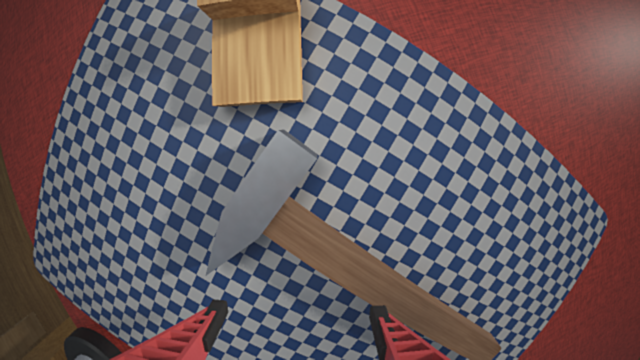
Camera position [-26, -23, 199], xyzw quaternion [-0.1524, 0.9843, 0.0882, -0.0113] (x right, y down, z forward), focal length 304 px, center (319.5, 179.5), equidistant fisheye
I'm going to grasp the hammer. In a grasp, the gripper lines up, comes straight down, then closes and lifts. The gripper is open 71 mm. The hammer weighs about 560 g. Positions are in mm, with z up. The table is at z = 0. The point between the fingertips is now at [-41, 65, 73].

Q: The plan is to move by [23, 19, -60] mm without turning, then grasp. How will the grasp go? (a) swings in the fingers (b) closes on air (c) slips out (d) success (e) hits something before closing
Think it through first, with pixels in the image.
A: Open fingertips: [216, 270] and [316, 275]
Their height above the table: 13 mm
Way in: a finger hits the hammer at [207, 274].
Answer: e
